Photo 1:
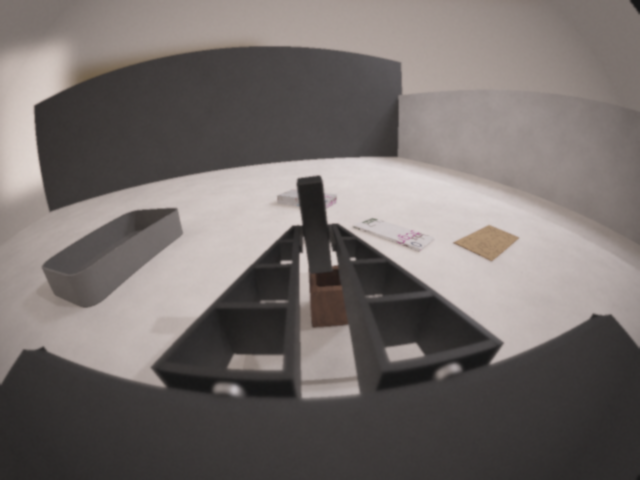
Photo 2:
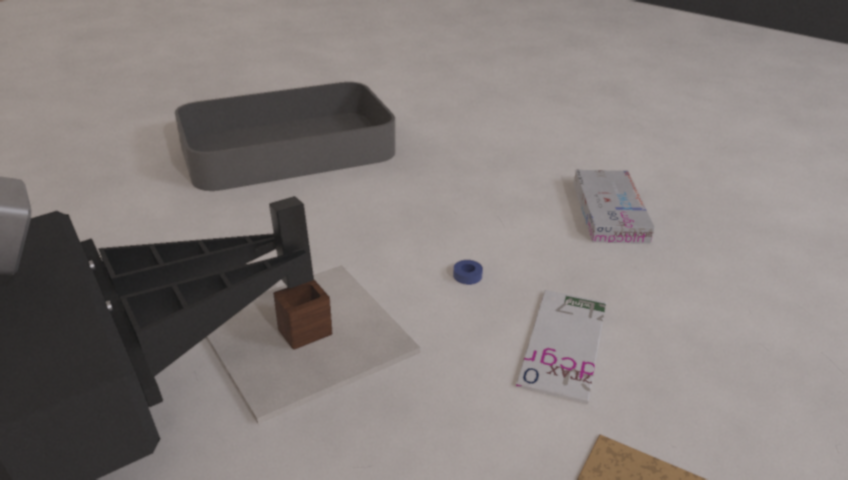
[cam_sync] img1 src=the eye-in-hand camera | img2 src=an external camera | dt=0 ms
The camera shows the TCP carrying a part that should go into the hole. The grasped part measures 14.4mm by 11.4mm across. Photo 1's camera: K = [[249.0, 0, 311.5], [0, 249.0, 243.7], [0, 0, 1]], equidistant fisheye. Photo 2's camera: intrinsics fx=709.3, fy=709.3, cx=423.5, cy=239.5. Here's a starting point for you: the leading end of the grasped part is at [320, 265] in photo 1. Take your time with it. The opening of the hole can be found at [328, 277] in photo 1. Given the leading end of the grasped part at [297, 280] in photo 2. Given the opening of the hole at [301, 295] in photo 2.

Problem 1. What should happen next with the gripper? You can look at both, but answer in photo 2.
Swing the part's tail end 2° to the right and 5° toward the viewer, pivoting on its tip. Move the part 1.2 mm to the right and 4.1 mm toward the viewer. Then push it straight in.

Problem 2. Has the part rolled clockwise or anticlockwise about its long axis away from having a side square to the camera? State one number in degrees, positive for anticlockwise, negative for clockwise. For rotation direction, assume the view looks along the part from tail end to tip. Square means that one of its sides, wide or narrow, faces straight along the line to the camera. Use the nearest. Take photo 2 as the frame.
19

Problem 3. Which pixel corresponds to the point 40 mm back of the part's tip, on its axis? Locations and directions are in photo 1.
[310, 187]

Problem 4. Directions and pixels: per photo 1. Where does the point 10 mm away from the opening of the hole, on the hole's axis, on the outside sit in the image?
[328, 260]

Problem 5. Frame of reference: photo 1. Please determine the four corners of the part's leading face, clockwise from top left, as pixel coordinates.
[309, 260], [329, 258], [331, 271], [310, 274]

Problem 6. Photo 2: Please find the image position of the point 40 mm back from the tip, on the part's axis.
[287, 210]

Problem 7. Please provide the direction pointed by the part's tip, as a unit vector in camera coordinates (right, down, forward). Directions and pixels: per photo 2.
[0.04, 0.87, 0.49]

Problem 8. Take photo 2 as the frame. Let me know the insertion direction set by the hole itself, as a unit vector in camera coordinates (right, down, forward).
[-0.01, 0.83, 0.55]

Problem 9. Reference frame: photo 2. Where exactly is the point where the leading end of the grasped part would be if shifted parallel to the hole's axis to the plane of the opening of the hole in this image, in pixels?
[298, 290]

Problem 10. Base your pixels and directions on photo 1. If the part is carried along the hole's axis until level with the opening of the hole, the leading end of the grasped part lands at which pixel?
[320, 277]
